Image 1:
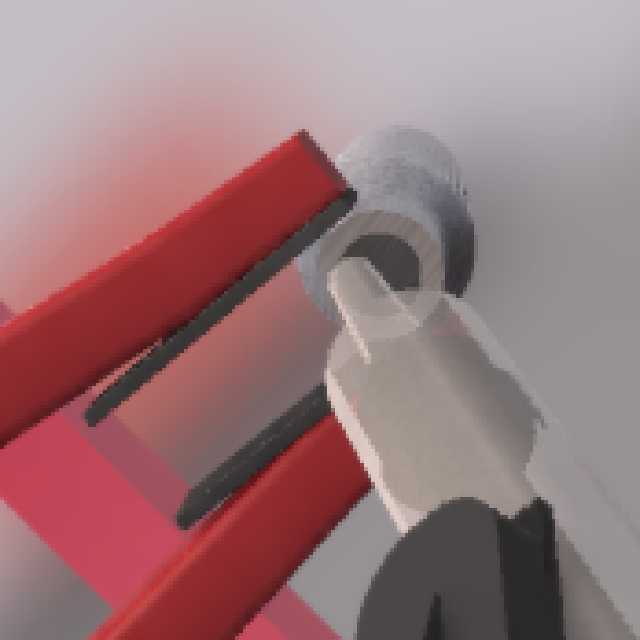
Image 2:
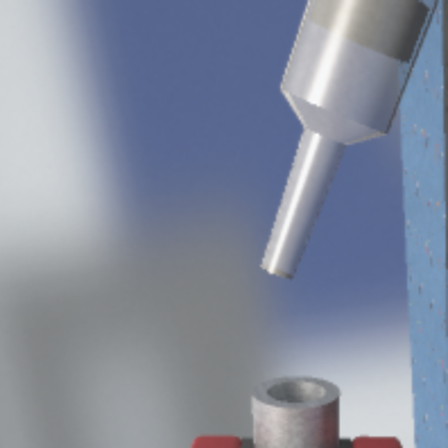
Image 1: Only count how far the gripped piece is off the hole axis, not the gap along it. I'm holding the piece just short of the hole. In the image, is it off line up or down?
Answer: up
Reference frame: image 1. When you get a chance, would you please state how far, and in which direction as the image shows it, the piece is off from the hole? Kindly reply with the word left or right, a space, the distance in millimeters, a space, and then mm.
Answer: left 2.0 mm
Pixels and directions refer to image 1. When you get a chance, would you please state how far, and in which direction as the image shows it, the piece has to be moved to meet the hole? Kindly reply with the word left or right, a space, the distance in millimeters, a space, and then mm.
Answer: right 2.0 mm
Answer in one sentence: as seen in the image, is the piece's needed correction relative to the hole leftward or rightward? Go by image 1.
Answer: Its needed correction is rightward.
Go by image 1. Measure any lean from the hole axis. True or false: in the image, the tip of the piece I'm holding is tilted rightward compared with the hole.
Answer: False
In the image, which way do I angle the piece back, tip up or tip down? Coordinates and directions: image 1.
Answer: Tip down
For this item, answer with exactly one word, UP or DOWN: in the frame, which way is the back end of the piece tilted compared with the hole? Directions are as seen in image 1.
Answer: DOWN
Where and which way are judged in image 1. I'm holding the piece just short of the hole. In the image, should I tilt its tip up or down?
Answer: Down
